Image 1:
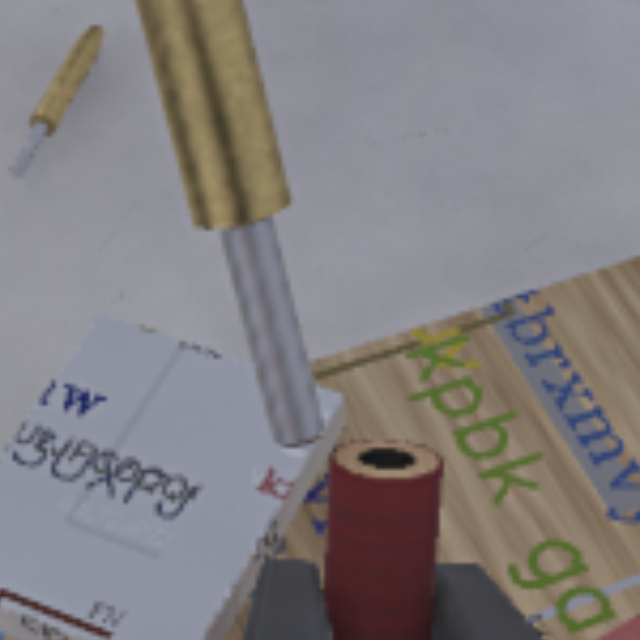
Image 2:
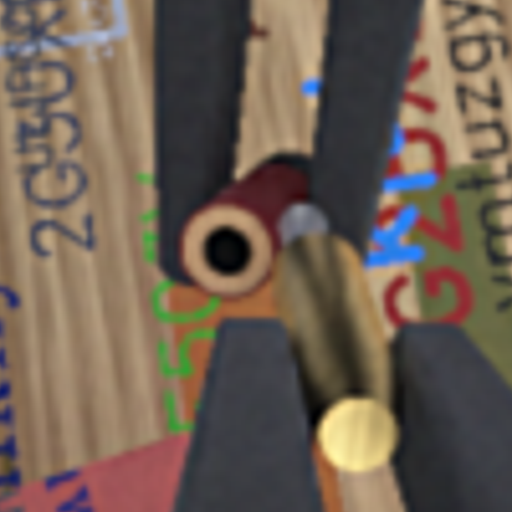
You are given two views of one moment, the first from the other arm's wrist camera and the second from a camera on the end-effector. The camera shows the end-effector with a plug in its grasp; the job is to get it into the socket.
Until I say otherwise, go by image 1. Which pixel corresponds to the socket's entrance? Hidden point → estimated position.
[386, 459]
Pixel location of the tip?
[300, 439]
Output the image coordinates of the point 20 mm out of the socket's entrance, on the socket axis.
[401, 205]
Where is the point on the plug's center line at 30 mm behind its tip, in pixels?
[201, 49]
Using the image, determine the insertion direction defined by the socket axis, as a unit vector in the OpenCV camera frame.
[-0.05, 0.95, 0.30]
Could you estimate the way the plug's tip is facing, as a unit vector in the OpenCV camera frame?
[0.23, 0.92, 0.33]
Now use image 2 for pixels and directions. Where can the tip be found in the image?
[302, 225]
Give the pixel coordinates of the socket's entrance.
[227, 251]
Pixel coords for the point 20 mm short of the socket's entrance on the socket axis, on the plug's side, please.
[166, 305]
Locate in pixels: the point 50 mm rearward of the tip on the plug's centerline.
[349, 401]
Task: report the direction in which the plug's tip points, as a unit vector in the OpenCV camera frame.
[-0.06, -0.18, 0.98]
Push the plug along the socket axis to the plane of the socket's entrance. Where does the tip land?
[309, 218]
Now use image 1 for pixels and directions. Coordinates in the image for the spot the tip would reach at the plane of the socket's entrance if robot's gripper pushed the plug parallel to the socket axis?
[299, 477]
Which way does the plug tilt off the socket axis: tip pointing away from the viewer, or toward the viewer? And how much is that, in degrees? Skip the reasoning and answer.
Away, 2 degrees
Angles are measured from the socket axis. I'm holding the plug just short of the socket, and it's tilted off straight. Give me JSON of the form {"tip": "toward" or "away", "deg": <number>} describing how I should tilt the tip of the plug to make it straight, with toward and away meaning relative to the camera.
{"tip": "toward", "deg": 2}
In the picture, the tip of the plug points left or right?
right
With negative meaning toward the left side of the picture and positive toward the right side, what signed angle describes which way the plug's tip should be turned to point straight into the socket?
-16°
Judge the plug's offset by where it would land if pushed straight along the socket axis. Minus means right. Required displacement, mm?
-7 mm
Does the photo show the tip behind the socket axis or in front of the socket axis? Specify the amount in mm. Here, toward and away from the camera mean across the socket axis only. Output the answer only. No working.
In front, 5 mm
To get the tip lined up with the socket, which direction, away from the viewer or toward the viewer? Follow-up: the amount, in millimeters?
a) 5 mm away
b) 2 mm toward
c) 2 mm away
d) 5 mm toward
a
